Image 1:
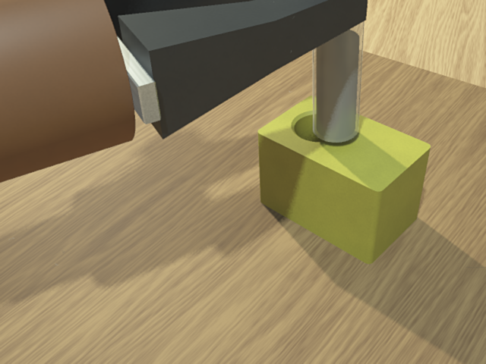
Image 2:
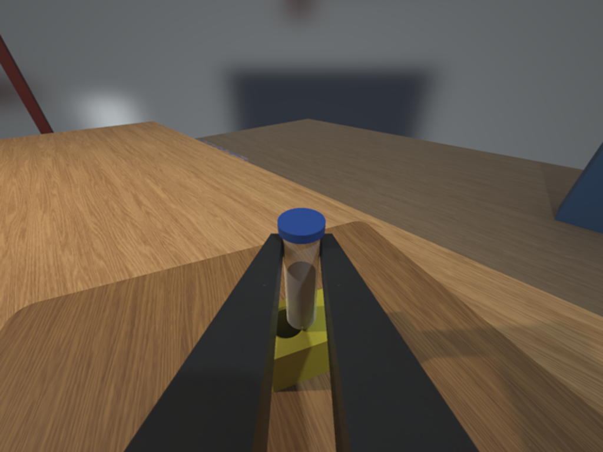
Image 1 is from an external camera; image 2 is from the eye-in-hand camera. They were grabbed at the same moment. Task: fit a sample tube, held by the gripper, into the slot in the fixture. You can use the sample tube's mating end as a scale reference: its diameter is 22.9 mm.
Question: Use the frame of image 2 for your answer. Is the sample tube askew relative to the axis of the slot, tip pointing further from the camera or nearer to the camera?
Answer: further

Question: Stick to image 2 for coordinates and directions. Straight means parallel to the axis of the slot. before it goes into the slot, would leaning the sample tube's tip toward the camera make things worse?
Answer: no

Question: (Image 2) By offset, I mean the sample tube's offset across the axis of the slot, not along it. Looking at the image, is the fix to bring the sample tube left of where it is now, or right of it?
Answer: The fix is to bring it left.

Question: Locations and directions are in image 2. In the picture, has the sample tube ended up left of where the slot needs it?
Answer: No

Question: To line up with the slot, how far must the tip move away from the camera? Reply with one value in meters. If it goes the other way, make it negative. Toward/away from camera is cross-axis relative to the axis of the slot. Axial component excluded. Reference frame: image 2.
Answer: -0.002
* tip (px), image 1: (335, 130)
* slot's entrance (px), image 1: (319, 125)
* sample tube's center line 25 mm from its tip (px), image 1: (336, 88)
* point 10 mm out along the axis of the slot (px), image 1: (320, 109)
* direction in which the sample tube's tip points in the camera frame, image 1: [0.08, 0.75, 0.65]
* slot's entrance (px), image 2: (287, 321)
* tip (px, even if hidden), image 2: (301, 316)
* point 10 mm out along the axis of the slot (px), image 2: (286, 313)
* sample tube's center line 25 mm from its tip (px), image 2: (301, 296)
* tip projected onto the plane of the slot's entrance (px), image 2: (301, 319)
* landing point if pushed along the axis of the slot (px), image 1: (335, 135)

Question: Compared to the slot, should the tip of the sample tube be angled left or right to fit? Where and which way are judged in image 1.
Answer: Left.

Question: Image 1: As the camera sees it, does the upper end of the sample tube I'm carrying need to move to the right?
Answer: Yes
